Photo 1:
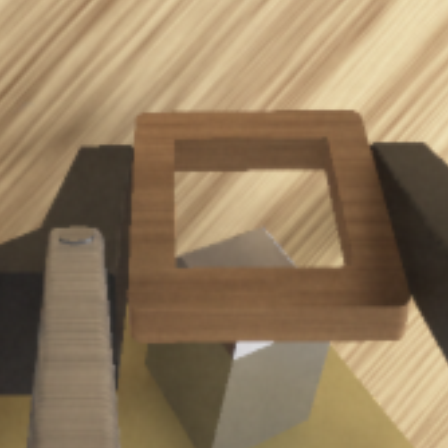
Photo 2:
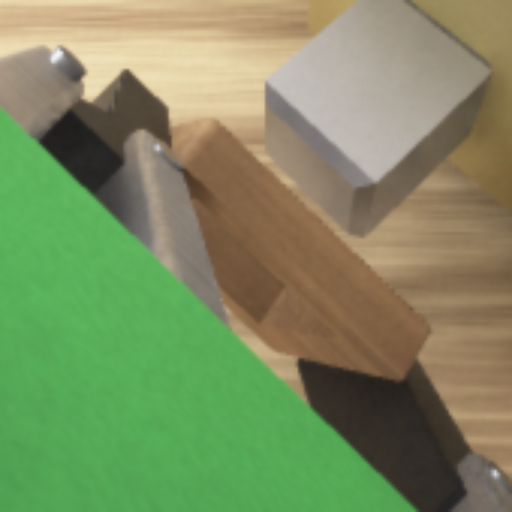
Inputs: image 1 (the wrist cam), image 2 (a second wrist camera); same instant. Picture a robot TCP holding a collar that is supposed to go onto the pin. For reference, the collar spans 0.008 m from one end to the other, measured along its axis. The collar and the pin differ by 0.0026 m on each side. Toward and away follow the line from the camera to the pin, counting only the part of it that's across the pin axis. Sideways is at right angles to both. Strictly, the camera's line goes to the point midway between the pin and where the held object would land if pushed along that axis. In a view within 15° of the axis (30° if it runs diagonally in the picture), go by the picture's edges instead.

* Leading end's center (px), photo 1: [256, 231]
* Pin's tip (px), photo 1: [251, 278]
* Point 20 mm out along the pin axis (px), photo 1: [272, 187]
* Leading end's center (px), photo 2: [260, 224]
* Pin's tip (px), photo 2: [306, 169]
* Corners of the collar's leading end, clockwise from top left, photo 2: [121, 140], [212, 113], [438, 332], [299, 312]
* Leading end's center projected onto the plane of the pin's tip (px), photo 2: [313, 175]
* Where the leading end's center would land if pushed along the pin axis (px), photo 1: [244, 281]
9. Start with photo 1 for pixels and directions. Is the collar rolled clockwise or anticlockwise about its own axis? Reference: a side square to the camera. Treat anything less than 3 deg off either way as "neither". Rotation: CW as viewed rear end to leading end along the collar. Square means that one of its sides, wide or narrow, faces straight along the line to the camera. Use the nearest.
Anticlockwise
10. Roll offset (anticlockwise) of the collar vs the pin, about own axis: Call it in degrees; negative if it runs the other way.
-30.1
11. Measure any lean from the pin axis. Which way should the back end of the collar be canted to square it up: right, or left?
It should be canted right.
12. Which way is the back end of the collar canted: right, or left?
It's canted left.
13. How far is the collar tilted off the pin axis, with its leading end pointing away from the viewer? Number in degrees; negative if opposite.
7.3
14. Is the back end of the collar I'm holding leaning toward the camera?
Yes.
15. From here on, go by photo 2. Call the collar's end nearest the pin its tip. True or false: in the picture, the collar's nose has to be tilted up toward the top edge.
False
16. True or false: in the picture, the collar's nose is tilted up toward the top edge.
True
